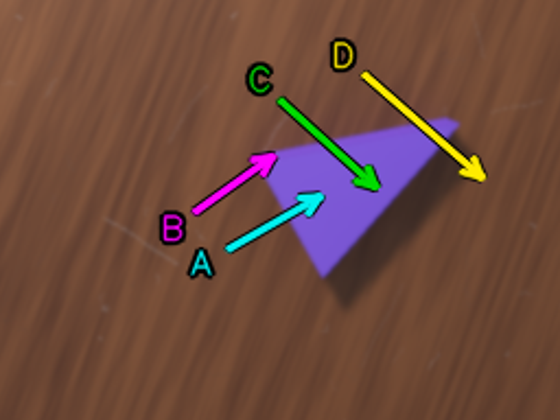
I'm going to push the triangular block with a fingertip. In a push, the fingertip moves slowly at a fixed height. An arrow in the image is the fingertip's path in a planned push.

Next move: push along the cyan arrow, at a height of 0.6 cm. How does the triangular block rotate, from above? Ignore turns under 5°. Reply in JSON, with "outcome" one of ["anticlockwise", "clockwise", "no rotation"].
{"outcome": "no rotation"}

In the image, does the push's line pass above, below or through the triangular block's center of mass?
Through it

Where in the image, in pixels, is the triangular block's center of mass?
(342, 183)

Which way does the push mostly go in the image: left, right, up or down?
right
